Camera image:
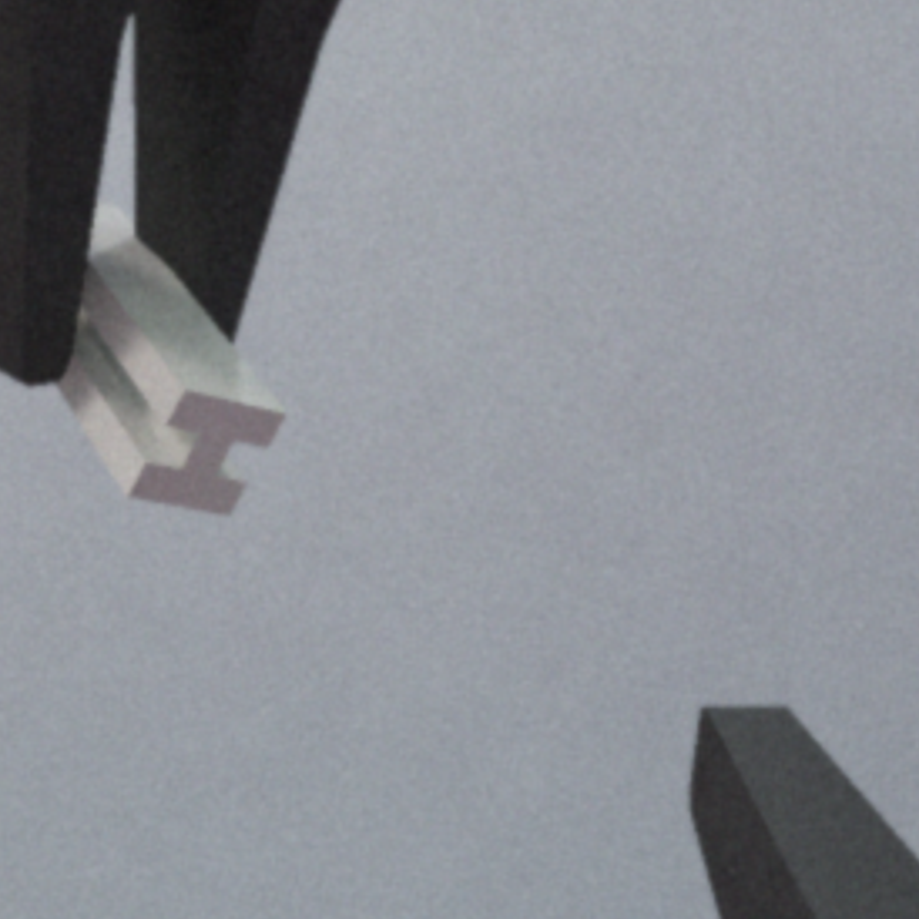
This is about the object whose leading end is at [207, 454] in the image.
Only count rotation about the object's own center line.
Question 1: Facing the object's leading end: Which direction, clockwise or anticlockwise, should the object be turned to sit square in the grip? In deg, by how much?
anticlockwise, 14.0°

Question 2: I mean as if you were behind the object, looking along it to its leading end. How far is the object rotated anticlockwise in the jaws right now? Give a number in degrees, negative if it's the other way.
14.0

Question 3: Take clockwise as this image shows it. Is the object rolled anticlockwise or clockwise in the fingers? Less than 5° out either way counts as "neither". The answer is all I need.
clockwise
